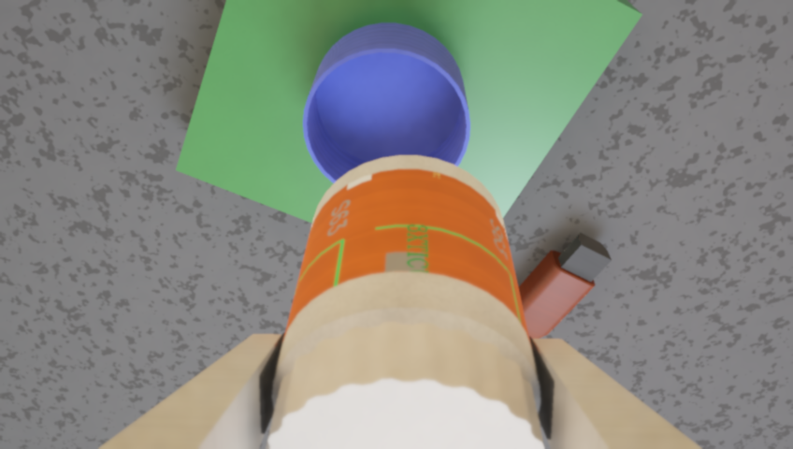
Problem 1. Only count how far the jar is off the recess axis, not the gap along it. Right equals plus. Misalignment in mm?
7.6 mm

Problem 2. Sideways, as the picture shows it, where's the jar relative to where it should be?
Too far right

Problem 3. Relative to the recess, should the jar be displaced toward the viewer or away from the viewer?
Toward the viewer
